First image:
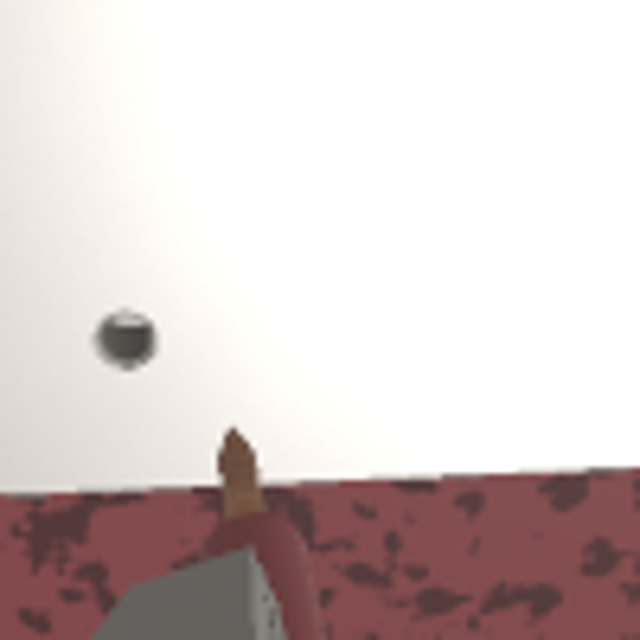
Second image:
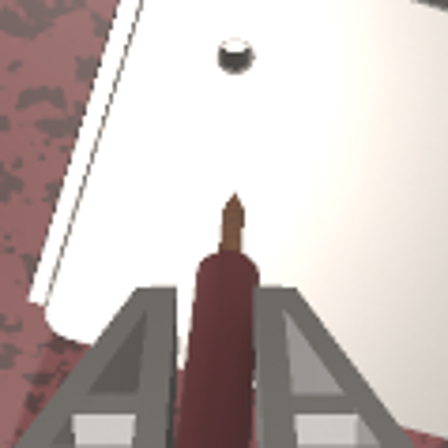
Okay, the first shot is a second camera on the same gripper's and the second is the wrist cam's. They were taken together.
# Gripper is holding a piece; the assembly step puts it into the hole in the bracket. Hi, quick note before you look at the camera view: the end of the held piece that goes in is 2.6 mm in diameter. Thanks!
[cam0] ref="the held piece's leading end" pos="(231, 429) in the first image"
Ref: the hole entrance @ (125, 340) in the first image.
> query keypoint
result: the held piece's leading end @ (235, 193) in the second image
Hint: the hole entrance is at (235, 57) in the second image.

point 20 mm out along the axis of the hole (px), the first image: (111, 463)
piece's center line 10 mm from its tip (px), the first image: (243, 504)
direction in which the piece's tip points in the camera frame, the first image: [-0.09, -0.50, 0.86]
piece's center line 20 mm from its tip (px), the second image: (226, 294)
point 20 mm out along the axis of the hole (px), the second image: (237, 123)
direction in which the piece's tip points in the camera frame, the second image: [0.06, -0.54, 0.84]
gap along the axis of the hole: 21 mm
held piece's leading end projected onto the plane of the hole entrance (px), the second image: (233, 119)
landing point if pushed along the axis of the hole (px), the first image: (233, 305)

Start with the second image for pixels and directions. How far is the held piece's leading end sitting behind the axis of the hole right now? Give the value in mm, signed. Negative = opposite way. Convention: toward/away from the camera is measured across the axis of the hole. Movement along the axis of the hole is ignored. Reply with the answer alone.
9

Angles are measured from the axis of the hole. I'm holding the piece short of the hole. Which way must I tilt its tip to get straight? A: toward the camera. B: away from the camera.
B

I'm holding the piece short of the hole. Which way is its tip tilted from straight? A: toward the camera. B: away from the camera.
A

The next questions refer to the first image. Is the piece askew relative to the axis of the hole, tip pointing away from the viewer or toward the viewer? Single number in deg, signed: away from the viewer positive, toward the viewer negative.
-1
